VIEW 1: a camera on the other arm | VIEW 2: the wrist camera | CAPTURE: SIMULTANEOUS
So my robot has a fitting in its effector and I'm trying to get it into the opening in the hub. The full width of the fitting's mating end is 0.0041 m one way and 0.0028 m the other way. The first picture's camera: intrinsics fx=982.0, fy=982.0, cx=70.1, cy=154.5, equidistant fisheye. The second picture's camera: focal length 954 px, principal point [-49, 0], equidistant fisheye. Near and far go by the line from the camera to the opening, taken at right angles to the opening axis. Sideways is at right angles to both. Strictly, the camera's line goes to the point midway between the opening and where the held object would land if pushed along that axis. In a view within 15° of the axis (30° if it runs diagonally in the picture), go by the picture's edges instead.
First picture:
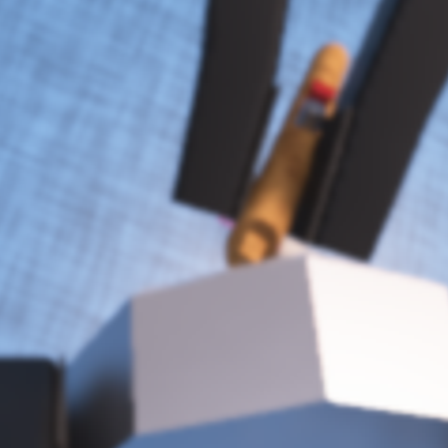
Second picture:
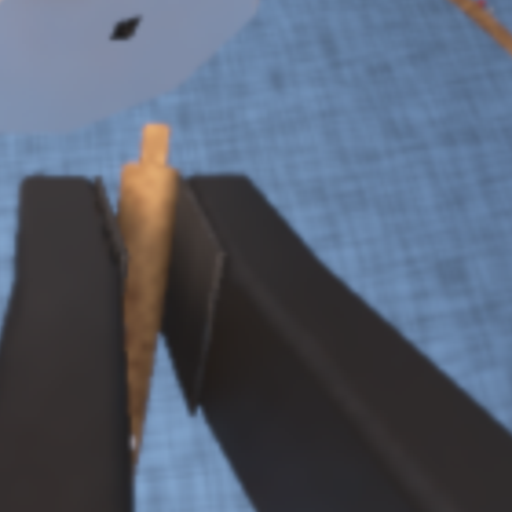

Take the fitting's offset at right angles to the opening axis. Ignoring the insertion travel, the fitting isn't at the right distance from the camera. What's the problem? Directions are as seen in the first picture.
It's too far from the camera.
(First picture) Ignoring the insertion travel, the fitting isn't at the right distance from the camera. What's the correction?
Bring it closer to the camera.
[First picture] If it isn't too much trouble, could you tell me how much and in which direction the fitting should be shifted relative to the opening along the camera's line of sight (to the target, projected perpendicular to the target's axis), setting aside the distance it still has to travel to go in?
3 mm toward the camera
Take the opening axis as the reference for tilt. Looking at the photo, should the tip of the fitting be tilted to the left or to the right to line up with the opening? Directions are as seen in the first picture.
To the right.
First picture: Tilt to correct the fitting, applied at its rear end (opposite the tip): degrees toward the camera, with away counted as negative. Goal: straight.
28°
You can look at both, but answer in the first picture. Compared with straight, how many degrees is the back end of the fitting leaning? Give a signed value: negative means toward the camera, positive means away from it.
+28°
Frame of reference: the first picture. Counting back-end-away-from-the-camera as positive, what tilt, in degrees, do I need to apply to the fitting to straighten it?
-28 degrees
